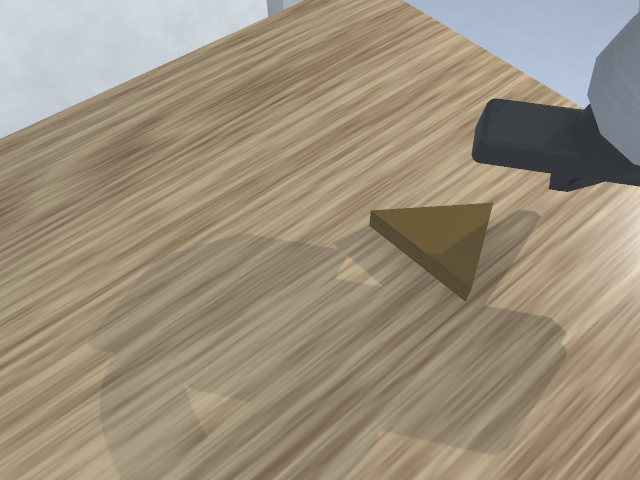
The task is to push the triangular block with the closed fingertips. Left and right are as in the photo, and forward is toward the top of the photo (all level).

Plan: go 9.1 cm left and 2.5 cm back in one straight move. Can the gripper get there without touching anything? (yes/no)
no
